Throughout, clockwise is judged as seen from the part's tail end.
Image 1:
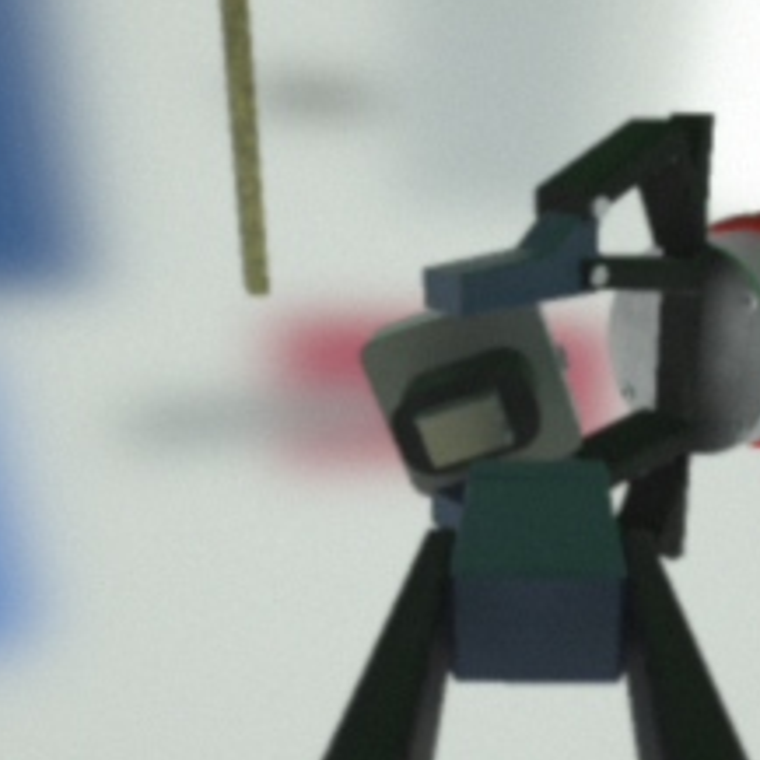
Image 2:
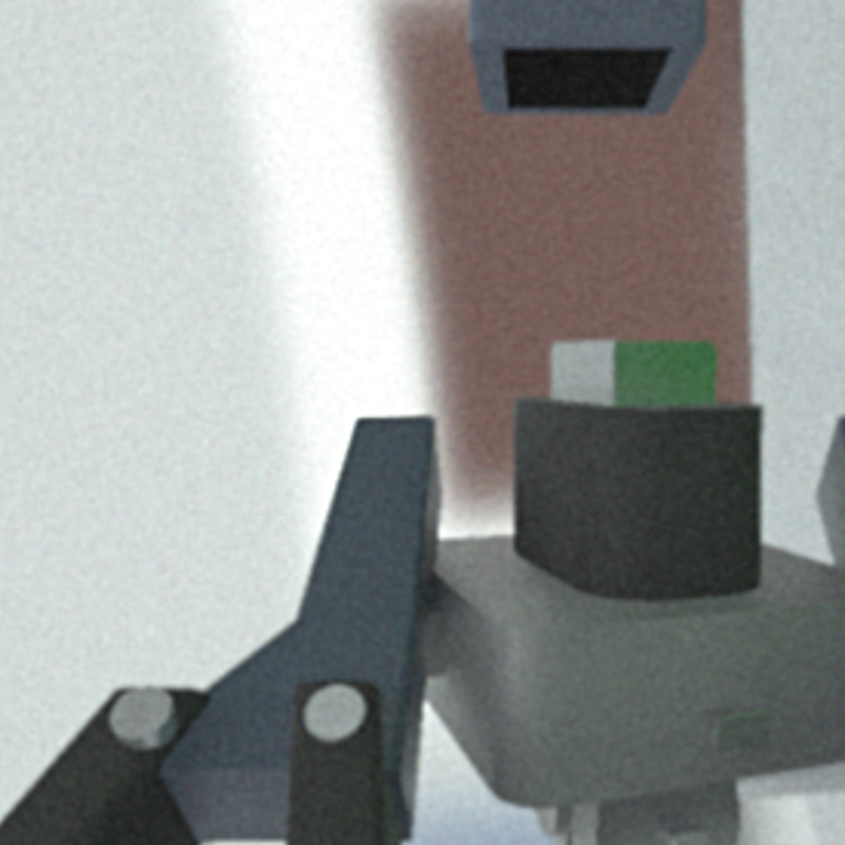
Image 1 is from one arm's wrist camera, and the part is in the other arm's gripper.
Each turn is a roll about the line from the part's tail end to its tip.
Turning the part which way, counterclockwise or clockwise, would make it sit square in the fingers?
counterclockwise
